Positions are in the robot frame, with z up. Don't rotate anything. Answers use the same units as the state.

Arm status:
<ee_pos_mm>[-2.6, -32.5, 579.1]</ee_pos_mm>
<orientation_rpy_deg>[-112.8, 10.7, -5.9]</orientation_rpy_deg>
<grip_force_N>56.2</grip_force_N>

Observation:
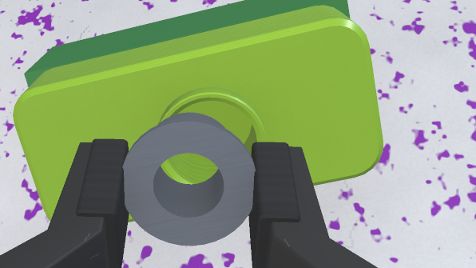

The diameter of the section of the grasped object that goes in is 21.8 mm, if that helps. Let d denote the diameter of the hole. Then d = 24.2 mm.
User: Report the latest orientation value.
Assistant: [-112.8, 10.7, -5.9]

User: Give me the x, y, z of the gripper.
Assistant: [-2.6, -32.5, 579.1]
